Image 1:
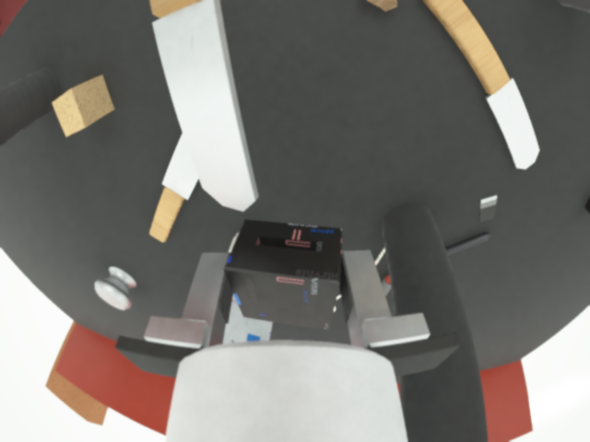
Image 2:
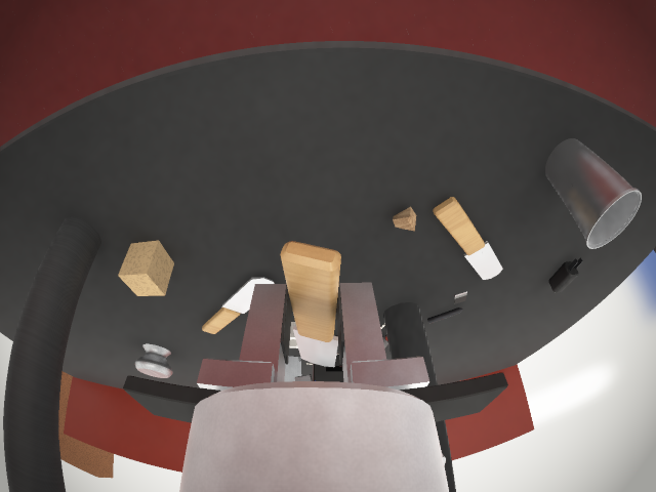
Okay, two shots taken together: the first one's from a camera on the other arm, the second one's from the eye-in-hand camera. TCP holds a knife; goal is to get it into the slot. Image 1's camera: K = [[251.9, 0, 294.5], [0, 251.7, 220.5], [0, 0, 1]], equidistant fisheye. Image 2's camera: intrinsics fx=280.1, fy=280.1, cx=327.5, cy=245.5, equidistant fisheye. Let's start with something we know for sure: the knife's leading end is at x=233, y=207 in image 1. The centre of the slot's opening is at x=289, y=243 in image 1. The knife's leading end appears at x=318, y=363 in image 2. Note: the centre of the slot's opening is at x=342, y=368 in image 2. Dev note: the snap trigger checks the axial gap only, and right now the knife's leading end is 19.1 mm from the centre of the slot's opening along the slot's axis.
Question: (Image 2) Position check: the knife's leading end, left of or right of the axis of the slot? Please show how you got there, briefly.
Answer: Tip at x=318, y=363, slot at x=342, y=368
Gap along the axis ≈ 19.1 mm
Pushed straight in, it lands at x=317, y=369
Its miss has a component of 23.7 px left
Scale that way ≈ 1.16 px/mm
Offset = 23.7 / 1.16 = 20.4 mm
=> Left
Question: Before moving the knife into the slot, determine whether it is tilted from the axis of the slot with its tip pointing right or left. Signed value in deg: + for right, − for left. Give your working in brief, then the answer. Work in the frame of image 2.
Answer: Tip at x=318, y=363
50 mm back along its center line: x=316, y=346
If it were straight, that would be at x=321, y=343
The difference has a component of 3.4 px left
At about 1.57 px/mm, that's 3.4 / 1.57 = 2.2 mm
Its rear end leans asin(2.2 / 50) = 3° that way, so its tip points right
=> 3
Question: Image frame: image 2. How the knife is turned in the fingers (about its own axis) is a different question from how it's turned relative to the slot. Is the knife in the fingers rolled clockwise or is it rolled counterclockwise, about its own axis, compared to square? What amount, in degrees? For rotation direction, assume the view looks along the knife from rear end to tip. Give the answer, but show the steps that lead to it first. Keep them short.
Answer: Across its tip, its midline runs from x=311, y=362 to x=324, y=365
Square in the fingers, that would run from x=311, y=364 to x=324, y=363
So it's rolled about 16° clockwise
=> Clockwise, 16 degrees
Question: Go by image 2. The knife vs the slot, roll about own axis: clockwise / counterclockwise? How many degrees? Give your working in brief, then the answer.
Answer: Across its tip, its midline runs from x=311, y=362 to x=324, y=365
Matched to the slot, that would run from x=311, y=364 to x=324, y=363
So it's rolled about 16° clockwise
=> Clockwise, 16 degrees
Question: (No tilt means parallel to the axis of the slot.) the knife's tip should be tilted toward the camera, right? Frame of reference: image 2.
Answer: yes
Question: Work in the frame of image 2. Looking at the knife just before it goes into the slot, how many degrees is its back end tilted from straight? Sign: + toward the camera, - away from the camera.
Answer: +3°
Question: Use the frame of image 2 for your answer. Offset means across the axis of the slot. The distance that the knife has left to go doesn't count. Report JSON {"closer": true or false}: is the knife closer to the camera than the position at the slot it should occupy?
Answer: {"closer": true}
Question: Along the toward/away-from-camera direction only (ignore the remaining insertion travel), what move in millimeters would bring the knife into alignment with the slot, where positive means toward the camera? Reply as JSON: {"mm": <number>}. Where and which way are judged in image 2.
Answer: {"mm": -7.8}
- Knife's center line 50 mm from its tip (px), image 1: x=198, y=84
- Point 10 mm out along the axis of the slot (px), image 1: x=288, y=227
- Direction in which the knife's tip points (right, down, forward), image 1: [0.09, 0.71, 0.70]
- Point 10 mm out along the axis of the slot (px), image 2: x=344, y=365
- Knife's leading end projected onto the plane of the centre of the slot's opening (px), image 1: x=241, y=239
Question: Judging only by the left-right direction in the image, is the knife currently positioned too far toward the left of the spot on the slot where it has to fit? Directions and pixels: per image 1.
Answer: Yes
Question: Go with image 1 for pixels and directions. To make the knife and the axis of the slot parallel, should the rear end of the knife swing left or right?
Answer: Right
